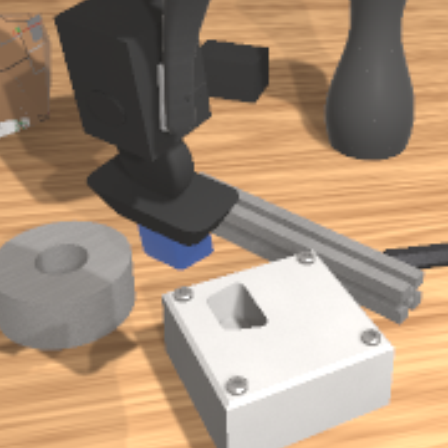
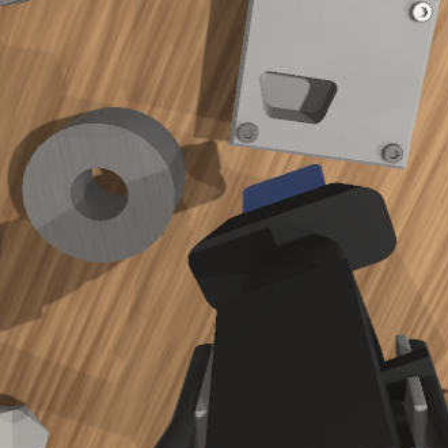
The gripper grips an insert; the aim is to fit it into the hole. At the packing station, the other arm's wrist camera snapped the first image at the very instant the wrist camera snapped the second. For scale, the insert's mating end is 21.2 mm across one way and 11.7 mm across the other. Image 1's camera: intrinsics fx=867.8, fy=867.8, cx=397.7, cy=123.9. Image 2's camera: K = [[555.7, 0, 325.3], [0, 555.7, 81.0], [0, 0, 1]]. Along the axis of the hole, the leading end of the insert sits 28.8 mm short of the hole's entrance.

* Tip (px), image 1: (175, 250)
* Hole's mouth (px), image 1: (234, 308)
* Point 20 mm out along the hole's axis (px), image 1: (234, 258)
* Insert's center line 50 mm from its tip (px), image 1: (146, 113)
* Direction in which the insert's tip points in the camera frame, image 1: [0.00, 0.81, 0.59]
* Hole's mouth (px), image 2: (296, 98)
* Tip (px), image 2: (287, 192)
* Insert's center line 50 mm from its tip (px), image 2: (304, 343)
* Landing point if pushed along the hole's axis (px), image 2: (287, 156)
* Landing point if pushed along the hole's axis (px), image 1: (179, 325)
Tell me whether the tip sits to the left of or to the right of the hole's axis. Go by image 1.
Left
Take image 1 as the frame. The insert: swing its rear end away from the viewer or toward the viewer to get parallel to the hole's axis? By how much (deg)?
Away, 7°
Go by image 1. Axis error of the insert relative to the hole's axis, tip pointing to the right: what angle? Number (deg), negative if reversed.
6
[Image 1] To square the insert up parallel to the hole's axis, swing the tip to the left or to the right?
Left
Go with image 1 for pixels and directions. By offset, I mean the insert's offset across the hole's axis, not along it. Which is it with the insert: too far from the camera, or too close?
Too close to the camera, 6.3 mm.
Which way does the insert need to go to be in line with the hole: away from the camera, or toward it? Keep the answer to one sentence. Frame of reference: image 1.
It needs to go away from the camera.
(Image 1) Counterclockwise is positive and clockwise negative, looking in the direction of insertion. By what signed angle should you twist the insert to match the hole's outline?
-28°
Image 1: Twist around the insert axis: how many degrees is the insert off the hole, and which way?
28°, counterclockwise
